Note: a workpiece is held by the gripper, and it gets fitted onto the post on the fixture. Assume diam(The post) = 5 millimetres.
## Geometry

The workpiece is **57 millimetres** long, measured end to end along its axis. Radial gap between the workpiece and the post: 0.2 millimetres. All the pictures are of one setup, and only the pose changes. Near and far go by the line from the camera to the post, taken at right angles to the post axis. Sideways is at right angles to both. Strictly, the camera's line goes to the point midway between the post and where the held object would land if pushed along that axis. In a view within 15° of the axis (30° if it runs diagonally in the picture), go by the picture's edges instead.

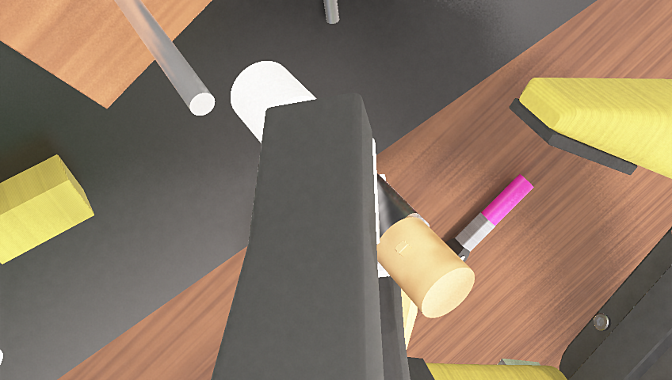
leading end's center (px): (260, 90)
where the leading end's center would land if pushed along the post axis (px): (248, 76)
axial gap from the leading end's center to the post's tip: 0.0052 m

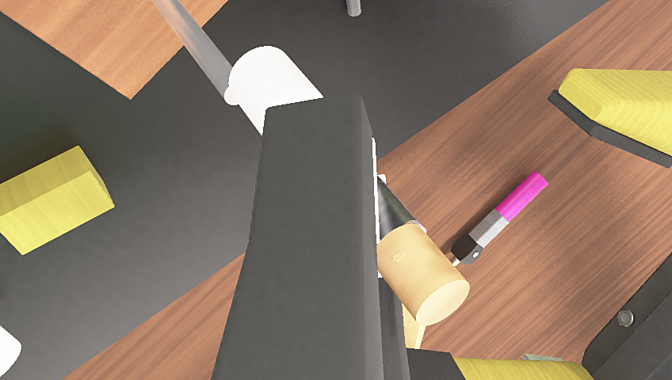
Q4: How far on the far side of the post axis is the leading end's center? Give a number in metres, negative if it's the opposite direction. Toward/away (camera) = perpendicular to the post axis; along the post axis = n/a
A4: -0.0019
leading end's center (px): (259, 75)
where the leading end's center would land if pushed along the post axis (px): (254, 69)
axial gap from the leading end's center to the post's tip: 0.0022 m

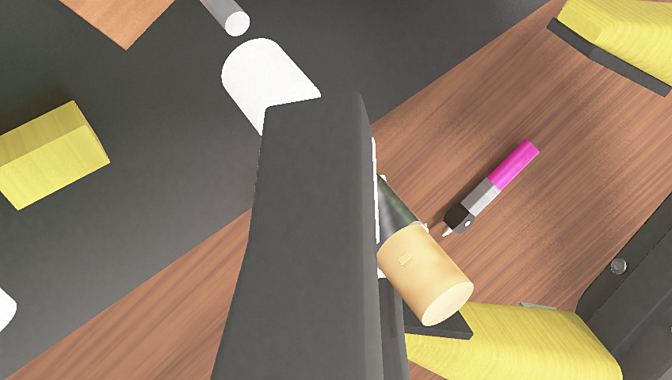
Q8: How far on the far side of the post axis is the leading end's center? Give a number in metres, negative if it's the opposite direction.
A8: 0.0012
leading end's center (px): (252, 67)
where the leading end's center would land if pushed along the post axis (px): (228, 39)
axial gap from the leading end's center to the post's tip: 0.0104 m

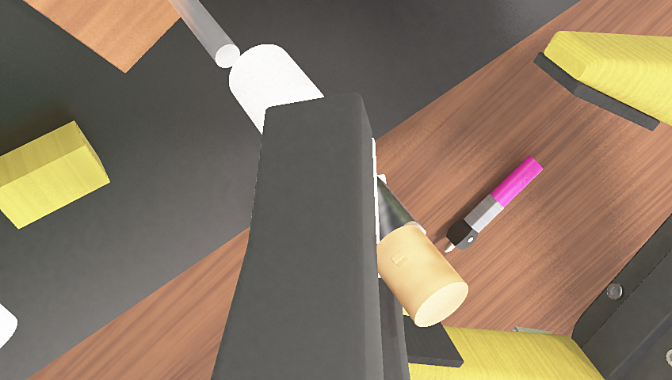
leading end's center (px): (259, 73)
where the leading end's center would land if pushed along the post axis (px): (240, 49)
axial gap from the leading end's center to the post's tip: 0.0089 m

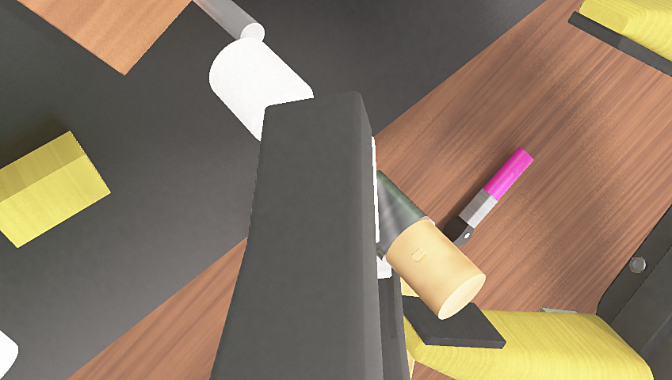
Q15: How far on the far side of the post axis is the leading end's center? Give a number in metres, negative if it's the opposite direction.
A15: -0.0013
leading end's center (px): (239, 67)
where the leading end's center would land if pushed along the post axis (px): (227, 56)
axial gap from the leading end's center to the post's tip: 0.0046 m
